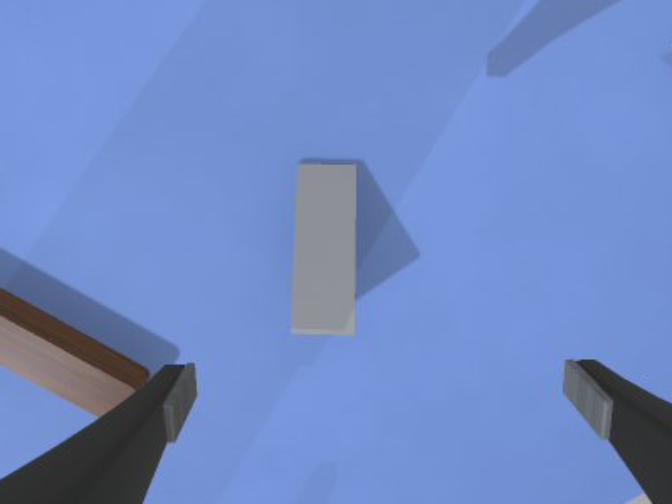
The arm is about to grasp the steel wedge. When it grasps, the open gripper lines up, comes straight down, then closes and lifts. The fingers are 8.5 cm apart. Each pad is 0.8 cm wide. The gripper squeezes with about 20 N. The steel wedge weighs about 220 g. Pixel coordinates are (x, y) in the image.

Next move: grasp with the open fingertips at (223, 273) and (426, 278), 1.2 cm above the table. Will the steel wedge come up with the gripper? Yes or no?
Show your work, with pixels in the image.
Way in: clear.
The fingers overlap it by 1.5 cm from their tips.
Width at the pads: 2.4 cm
Once gripped, the pads press on it head-on.
Weight: about 220 g
Center of mass: (324, 261), 0.6 cm horizontally from the middle of where it's gripped
The pads can hold that.
Answer: Yes
